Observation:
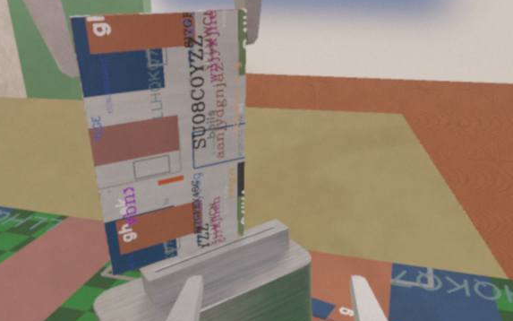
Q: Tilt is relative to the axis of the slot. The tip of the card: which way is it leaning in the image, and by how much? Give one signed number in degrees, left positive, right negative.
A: 5°
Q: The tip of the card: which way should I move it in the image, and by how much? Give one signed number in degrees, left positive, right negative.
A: -5°
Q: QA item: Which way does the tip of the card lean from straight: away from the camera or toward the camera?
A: The tip leans 3° away from the camera.
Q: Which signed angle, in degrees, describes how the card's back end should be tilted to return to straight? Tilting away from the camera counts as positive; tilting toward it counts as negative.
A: +3°
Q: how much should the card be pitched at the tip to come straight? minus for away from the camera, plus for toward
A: +3°
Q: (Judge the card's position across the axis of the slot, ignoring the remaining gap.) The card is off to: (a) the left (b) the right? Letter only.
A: a
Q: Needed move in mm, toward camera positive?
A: -7.0 mm
